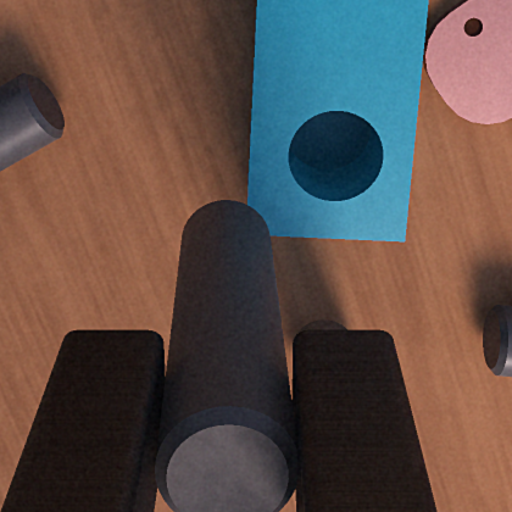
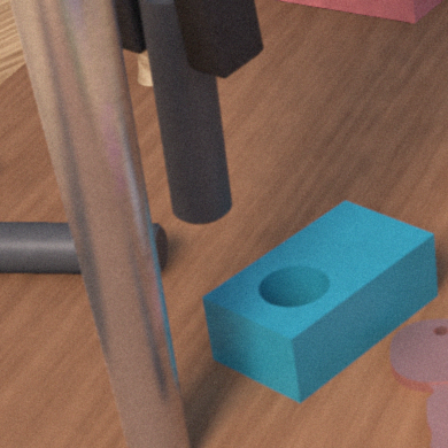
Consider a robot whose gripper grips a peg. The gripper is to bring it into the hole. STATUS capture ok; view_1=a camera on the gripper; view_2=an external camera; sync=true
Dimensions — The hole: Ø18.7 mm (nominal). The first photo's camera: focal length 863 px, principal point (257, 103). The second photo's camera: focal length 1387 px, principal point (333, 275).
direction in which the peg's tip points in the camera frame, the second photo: [0.06, 0.81, 0.58]

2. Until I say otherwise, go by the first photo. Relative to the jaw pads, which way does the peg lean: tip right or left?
left
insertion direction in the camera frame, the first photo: [0.00, -0.25, 0.97]
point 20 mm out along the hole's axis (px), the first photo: (345, 192)
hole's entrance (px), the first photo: (335, 156)
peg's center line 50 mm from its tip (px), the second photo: (177, 33)

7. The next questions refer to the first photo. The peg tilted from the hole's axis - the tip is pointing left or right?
left

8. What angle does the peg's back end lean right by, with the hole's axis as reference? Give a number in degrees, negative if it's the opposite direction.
2
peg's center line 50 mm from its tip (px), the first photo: (227, 408)
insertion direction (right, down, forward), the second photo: [0.09, 0.82, 0.56]
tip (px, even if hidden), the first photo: (226, 238)
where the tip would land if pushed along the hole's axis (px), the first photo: (229, 196)
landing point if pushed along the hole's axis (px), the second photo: (214, 278)
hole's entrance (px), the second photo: (294, 286)
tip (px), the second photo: (202, 210)

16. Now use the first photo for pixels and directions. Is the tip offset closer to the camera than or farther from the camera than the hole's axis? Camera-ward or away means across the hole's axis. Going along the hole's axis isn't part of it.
farther

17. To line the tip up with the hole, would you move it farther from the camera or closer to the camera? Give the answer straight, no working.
closer

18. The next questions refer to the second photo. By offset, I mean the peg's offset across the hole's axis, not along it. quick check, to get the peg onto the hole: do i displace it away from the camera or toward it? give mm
toward the camera, 9 mm

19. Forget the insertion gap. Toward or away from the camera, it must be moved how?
Toward the camera

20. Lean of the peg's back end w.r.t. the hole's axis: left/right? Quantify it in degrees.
right, 1°
